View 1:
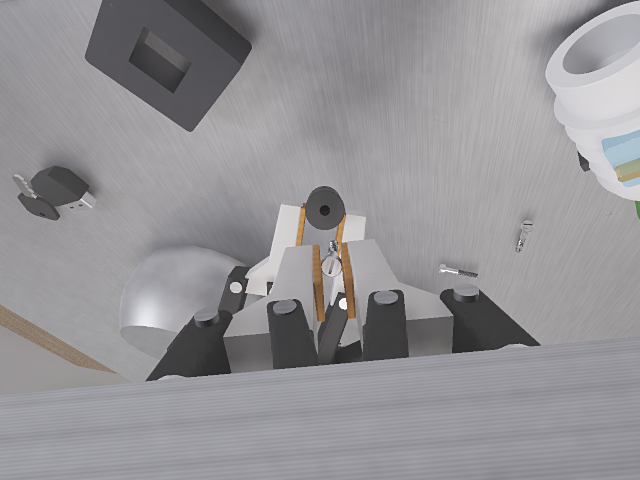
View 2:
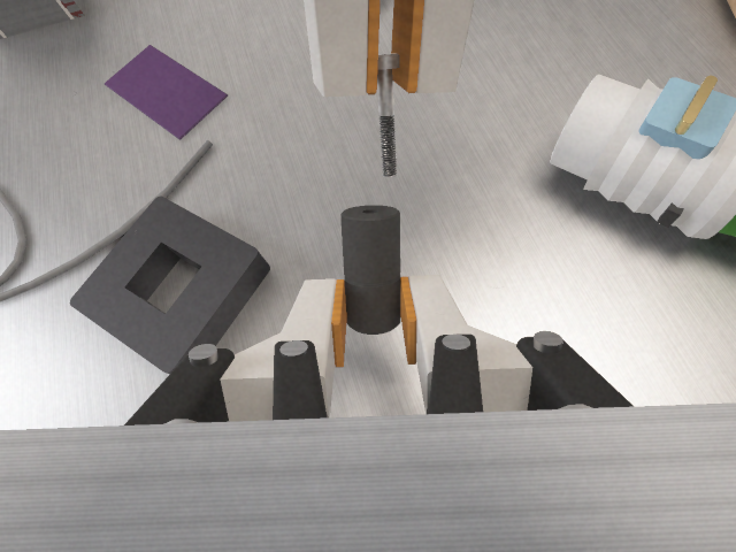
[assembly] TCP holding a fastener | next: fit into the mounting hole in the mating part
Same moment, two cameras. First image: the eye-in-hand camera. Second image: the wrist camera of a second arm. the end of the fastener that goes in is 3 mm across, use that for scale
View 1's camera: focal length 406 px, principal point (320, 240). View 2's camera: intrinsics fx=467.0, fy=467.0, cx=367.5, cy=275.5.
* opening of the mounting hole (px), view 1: (324, 210)
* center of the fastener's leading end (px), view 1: (333, 244)
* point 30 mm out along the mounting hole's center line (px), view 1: (325, 223)
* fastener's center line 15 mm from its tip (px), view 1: (332, 259)
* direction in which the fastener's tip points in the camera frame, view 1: [0.06, -0.26, 0.96]
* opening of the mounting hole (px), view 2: (370, 211)
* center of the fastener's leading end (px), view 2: (389, 175)
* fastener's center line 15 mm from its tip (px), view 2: (385, 94)
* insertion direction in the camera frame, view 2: [0.03, 0.93, 0.36]
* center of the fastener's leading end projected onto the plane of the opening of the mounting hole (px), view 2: (390, 221)
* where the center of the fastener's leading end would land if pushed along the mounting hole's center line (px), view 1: (332, 239)
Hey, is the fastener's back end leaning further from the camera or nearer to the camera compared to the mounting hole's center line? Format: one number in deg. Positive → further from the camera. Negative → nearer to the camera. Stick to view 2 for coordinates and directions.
-5.1
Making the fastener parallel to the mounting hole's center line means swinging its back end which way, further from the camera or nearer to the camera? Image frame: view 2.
further
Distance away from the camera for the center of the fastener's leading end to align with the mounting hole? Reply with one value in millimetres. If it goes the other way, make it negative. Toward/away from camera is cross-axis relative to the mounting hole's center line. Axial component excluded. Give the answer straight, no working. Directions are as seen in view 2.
+9
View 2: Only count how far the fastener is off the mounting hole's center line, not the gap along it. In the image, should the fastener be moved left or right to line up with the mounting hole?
Left
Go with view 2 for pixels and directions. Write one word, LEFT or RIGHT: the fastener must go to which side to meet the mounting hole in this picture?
LEFT
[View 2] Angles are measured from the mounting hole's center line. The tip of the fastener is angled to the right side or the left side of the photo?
It is angled to the right side.
